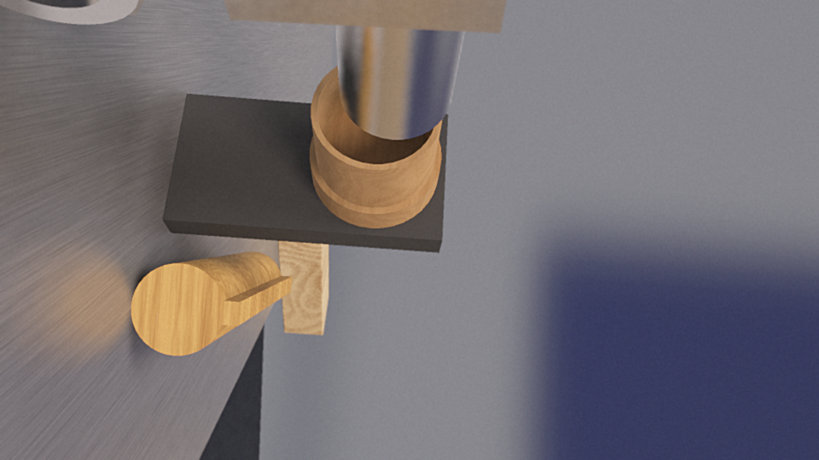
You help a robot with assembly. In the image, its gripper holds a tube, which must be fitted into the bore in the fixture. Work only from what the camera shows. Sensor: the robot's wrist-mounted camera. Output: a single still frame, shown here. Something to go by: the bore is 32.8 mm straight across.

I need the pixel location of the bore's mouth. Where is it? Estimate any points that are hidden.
[377, 110]
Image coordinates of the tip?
[395, 89]
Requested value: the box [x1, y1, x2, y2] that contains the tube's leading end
[339, 42, 451, 139]
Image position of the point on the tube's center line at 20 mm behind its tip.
[399, 42]
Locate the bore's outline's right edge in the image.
[436, 113]
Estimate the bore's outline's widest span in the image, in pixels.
119 px
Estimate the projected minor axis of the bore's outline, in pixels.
103 px
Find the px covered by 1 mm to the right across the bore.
3.7
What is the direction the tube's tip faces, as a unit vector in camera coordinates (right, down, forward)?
[-0.05, 0.37, 0.93]
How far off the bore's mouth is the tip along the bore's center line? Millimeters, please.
17 mm
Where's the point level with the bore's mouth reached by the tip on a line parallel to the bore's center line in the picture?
[393, 123]
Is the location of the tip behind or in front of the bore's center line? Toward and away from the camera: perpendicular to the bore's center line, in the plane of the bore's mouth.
in front
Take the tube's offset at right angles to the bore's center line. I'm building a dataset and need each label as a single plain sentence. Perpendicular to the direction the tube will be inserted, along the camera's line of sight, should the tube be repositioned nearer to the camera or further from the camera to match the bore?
It should be repositioned further from the camera.
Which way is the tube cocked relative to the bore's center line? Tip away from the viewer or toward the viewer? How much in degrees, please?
0 deg
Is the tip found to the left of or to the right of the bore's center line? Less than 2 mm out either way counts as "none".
right
